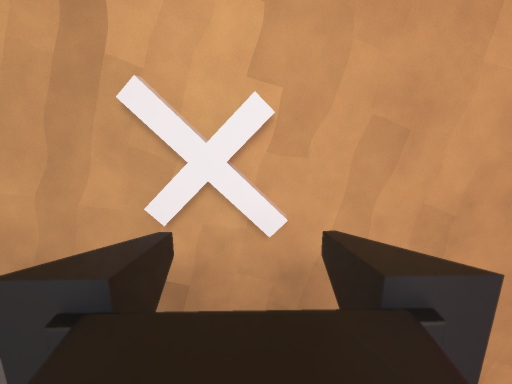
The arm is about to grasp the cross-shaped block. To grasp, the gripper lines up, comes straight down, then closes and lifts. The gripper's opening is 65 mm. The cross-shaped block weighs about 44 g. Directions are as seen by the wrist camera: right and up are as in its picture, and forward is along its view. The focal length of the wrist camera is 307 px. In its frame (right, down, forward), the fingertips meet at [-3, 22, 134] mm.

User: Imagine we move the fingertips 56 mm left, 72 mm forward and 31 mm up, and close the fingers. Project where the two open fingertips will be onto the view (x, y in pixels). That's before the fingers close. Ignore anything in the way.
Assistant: [118, 179] and [215, 179]

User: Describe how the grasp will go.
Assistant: A finger hits the cross-shaped block on the way in.

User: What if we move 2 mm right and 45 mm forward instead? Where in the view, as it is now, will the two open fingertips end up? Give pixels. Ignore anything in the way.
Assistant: [196, 230] and [308, 229]

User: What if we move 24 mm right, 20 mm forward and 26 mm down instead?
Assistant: [231, 289] and [359, 287]

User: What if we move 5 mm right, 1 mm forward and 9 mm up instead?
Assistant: [183, 222] and [331, 221]

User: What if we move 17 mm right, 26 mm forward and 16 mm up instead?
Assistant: [219, 205] and [343, 204]

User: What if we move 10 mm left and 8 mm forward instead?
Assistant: [156, 240] and [297, 239]

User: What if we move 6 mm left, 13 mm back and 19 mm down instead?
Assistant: [147, 297] and [312, 295]

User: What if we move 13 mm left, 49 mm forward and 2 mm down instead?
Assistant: [173, 233] and [283, 232]
